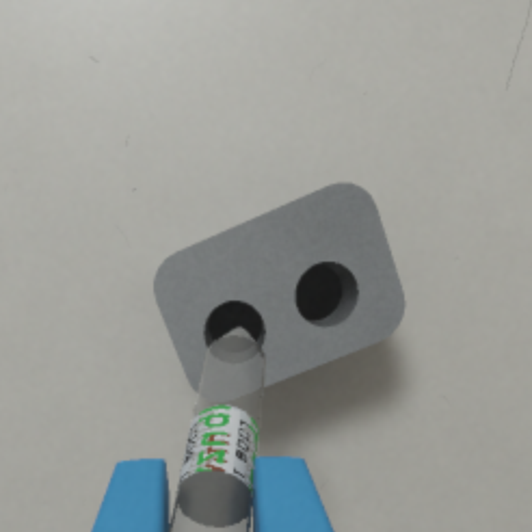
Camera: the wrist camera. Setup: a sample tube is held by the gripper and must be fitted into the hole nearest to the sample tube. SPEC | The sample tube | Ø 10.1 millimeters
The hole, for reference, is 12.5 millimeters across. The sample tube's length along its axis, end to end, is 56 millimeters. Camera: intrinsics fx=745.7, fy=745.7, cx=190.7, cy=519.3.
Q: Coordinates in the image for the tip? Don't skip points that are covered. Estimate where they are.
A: (239, 334)

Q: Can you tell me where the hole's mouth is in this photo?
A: (234, 332)

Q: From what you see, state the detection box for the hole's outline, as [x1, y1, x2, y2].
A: [203, 300, 265, 363]

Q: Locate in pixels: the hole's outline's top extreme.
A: (235, 300)

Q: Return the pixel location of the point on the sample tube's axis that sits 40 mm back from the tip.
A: (216, 489)

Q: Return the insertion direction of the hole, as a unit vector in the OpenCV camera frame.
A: [0.06, -0.31, 0.95]

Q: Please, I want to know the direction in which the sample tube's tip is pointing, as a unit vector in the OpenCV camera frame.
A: [0.12, -0.69, 0.71]

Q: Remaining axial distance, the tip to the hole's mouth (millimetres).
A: Hard to tell from nearly end-on: about 13 to 30 mm. A side view would help.

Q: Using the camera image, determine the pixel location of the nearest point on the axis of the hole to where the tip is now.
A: (233, 342)

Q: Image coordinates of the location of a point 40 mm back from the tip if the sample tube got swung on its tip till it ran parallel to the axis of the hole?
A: (239, 357)

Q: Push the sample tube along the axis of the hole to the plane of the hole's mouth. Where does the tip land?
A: (239, 325)

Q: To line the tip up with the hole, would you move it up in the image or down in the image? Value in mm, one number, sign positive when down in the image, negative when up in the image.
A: +1.3

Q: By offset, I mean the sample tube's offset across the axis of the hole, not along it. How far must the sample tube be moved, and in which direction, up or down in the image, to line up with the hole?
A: 1.3 mm down

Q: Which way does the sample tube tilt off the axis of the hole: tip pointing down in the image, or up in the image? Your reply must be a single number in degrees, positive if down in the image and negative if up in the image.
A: -26

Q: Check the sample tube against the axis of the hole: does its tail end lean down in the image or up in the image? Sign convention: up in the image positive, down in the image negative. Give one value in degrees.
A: -26

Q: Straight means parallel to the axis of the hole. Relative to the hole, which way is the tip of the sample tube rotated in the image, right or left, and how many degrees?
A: Right, 4 degrees

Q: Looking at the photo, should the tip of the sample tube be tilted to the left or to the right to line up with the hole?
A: To the left.

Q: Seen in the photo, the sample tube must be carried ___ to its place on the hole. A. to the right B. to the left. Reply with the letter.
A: B

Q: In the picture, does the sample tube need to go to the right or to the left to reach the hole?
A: It needs to go to the left.
